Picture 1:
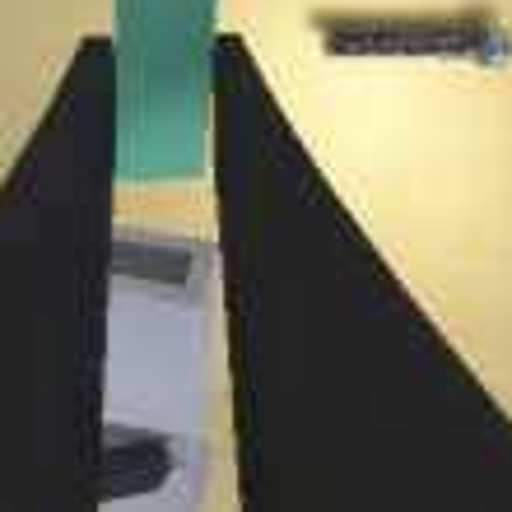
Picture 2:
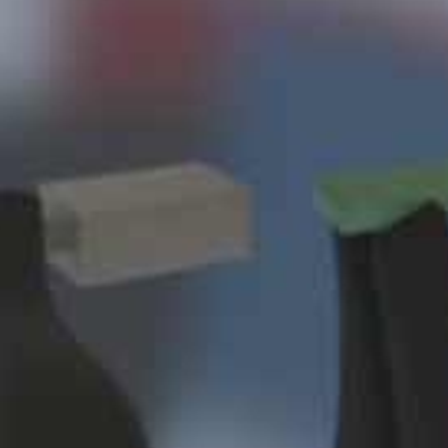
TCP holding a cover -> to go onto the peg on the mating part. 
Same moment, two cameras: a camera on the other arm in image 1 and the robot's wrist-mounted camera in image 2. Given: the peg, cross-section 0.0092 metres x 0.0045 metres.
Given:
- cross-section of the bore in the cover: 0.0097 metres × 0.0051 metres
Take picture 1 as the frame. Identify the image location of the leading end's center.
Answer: [147, 262]

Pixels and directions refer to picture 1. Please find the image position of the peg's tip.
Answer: [157, 170]

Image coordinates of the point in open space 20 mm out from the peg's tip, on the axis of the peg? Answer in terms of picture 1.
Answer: [153, 282]

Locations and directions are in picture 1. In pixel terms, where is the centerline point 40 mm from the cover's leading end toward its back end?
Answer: [146, 464]

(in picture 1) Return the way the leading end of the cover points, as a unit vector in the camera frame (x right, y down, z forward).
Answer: [0.02, -0.71, -0.71]

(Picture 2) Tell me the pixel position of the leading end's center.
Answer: [224, 208]

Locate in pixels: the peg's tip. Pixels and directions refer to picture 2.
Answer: [325, 205]

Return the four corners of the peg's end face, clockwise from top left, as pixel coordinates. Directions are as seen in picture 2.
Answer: [315, 187], [339, 212], [335, 224], [311, 199]

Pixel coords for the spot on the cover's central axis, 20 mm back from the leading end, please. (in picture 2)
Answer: [94, 229]

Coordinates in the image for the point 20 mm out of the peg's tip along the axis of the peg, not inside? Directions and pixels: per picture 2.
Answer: [213, 219]

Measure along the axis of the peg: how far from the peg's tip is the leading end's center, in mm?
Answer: 19 mm

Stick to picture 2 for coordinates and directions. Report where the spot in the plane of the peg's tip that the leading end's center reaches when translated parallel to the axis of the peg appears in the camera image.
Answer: [331, 194]

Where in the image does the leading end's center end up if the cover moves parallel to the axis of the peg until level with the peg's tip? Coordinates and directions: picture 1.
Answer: [150, 153]

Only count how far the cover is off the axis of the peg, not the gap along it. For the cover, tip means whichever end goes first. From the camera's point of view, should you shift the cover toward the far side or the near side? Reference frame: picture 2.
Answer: The far side

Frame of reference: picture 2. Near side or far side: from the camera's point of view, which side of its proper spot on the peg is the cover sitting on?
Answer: Near side

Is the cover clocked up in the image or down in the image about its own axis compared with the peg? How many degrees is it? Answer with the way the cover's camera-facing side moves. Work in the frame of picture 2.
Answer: up, 17°

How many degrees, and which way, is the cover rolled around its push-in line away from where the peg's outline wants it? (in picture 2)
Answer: 17° counterclockwise.

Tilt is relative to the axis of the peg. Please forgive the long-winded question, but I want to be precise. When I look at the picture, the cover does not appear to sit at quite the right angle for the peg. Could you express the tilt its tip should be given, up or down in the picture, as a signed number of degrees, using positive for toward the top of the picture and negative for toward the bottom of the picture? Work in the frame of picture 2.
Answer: -3°

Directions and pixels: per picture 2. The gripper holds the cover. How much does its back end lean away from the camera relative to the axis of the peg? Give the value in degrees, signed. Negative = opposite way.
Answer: 3

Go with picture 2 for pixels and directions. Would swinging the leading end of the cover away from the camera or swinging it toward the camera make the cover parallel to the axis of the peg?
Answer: away

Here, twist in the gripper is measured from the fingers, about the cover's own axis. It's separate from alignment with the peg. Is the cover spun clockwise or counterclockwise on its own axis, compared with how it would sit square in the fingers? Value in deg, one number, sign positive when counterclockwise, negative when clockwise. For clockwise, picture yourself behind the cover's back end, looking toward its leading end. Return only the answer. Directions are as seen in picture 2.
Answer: 17

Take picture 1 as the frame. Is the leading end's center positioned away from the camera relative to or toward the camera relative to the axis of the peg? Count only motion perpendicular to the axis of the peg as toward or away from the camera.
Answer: away

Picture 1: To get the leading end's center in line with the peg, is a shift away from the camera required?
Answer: no

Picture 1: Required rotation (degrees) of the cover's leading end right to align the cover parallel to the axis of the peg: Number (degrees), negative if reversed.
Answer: 1
